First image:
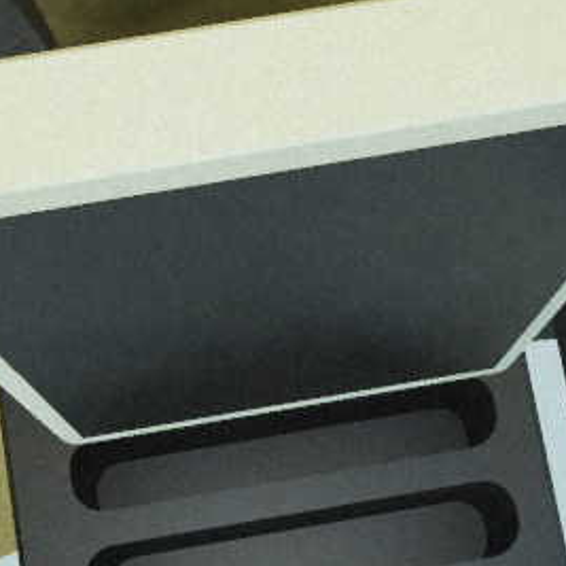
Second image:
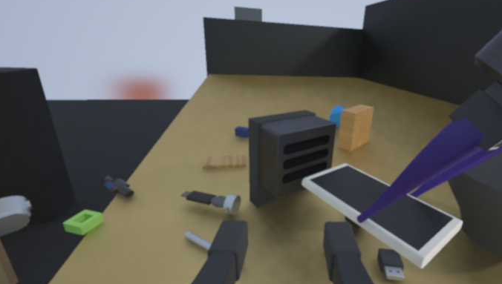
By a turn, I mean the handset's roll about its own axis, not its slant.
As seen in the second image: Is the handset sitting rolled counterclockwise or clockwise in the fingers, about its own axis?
counterclockwise
